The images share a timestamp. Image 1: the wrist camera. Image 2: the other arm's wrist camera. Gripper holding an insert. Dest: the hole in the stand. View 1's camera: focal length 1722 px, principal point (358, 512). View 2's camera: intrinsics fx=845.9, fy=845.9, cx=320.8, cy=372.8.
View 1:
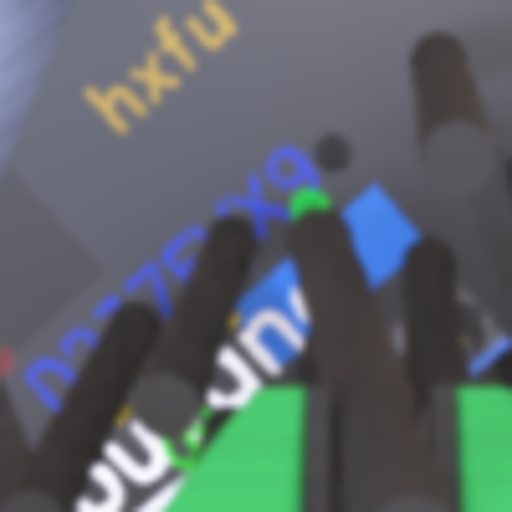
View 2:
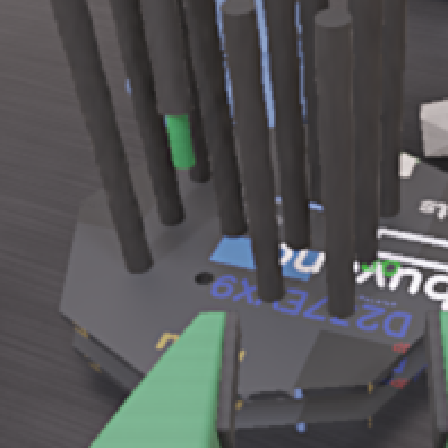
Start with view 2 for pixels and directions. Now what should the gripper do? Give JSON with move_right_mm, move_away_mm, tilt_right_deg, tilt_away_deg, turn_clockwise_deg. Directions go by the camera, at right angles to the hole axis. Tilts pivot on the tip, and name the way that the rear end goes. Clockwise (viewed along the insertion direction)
{"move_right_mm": -0.5, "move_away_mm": 1.1, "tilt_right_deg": -2, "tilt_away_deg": -8, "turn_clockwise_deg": 0}
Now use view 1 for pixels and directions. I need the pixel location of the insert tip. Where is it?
(309, 207)
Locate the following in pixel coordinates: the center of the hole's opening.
(332, 152)
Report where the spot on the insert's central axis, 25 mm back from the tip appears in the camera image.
(335, 293)
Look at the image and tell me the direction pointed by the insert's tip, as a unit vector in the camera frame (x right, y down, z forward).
[-0.11, -0.43, 0.90]
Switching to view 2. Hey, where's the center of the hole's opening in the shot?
(204, 278)
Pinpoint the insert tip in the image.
(184, 164)
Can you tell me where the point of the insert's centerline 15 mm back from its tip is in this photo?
(171, 81)
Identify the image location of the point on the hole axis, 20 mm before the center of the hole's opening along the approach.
(188, 199)
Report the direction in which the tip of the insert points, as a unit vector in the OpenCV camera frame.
[0.04, 0.75, 0.66]
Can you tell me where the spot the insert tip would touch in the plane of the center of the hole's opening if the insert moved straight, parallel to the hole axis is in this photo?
(207, 281)
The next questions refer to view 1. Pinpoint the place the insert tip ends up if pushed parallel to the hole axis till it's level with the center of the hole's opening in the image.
(321, 153)
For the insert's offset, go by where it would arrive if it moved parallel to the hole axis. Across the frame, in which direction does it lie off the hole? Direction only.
left
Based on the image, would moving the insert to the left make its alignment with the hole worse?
Yes
